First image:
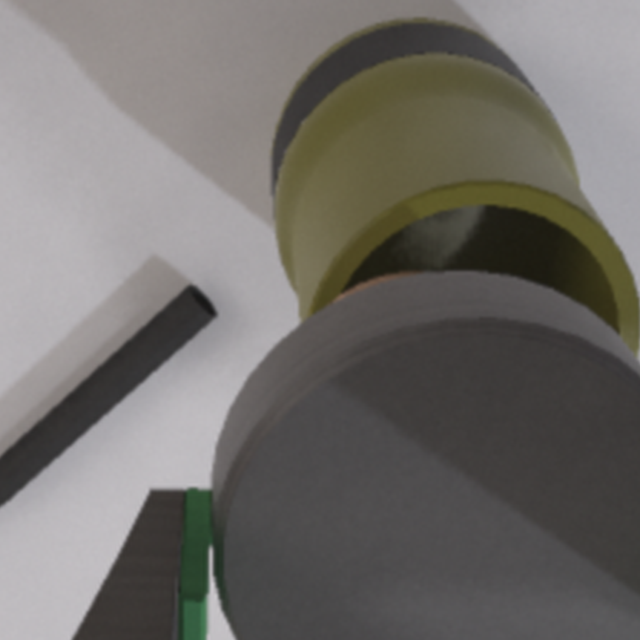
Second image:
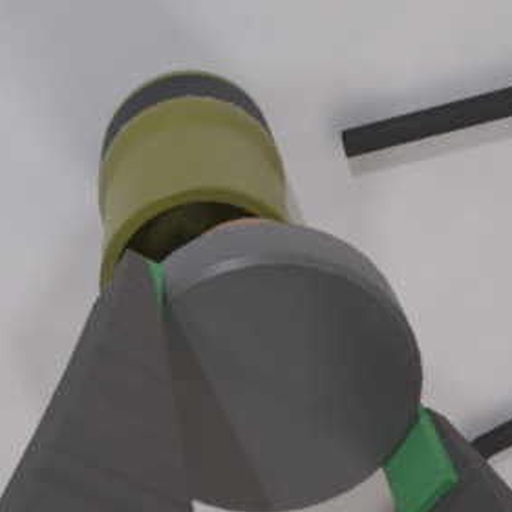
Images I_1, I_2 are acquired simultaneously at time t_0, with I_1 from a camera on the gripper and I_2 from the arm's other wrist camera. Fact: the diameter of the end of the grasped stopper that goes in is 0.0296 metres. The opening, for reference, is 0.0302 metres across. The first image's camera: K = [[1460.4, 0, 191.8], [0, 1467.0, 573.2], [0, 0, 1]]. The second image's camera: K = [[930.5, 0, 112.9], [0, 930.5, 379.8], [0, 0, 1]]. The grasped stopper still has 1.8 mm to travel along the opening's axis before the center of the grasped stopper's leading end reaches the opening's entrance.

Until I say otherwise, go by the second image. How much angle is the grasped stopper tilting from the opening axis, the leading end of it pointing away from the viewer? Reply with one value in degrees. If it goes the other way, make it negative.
1

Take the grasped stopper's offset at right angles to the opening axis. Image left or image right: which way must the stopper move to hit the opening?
Image left

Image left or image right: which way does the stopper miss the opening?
Image right
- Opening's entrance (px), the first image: (471, 348)
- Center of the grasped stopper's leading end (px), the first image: (406, 388)
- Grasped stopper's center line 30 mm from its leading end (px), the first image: (449, 531)
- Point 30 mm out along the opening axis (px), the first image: (518, 484)
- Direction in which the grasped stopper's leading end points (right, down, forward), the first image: [0.00, -0.52, 0.86]
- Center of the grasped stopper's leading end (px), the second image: (249, 289)
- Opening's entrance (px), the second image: (202, 286)
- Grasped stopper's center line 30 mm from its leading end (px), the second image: (264, 382)
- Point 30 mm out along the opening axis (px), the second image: (214, 378)
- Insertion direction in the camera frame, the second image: [0.03, -0.52, 0.85]
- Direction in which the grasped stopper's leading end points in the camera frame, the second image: [0.05, -0.51, 0.86]
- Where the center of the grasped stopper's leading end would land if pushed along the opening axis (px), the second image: (248, 285)
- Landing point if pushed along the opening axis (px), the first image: (405, 381)

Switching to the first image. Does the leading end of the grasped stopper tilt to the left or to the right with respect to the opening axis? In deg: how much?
Left, 1°
